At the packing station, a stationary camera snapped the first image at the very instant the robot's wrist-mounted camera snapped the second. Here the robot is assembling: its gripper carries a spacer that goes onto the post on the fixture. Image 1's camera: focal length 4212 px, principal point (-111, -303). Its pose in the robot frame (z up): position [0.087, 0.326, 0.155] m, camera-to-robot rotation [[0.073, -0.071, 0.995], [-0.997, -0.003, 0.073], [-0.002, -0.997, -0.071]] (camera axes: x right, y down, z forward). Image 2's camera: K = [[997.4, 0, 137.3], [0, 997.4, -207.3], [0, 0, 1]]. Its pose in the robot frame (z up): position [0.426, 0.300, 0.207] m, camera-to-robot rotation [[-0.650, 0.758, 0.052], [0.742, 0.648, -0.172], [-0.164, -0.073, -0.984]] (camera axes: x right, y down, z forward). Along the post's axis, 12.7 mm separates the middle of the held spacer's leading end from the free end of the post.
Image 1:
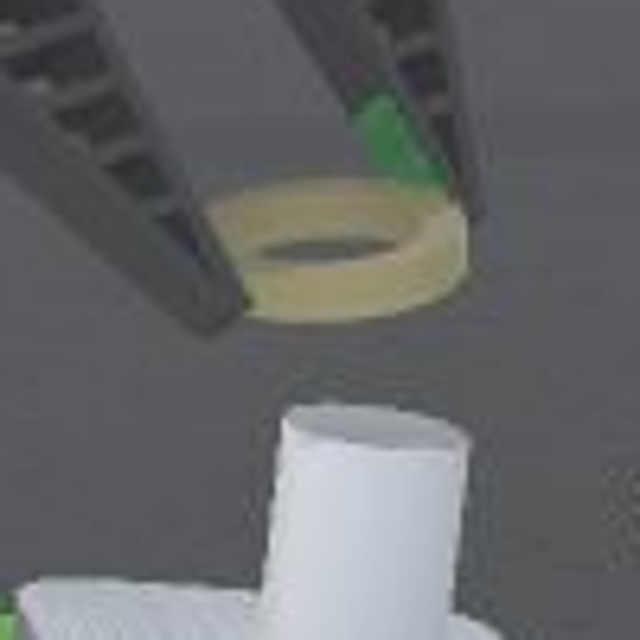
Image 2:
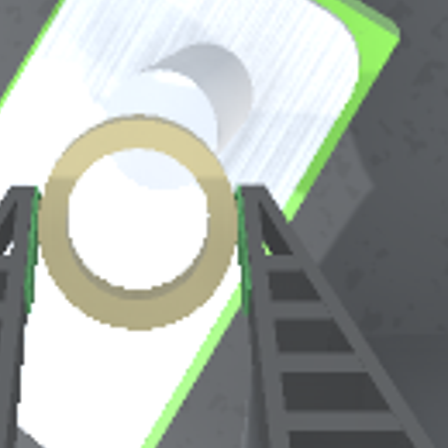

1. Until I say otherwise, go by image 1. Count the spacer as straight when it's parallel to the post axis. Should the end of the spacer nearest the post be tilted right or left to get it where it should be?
left

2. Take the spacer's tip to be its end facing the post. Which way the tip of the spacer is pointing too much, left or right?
It points too much to the right.

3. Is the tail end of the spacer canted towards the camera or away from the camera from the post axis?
Towards

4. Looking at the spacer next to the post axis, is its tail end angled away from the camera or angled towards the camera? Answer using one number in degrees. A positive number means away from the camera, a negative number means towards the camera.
-11.3

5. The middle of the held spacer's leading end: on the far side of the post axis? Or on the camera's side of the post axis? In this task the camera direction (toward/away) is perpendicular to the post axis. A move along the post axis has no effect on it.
Far side

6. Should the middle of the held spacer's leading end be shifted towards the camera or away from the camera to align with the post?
Towards

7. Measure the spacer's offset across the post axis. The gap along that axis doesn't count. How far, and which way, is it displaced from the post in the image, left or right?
5.9 mm left

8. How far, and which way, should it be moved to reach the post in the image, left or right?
5.9 mm right
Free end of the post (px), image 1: (376, 427)
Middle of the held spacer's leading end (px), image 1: (329, 271)
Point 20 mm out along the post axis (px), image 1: (401, 213)
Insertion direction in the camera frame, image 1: [-0.11, 0.99, 0.06]
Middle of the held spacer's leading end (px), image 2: (137, 214)
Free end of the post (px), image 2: (159, 130)
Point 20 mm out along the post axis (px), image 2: (122, 161)
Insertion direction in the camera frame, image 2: [0.26, 0.13, 0.96]
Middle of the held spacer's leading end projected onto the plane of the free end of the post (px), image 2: (160, 189)
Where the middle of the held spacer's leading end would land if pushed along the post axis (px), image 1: (313, 405)
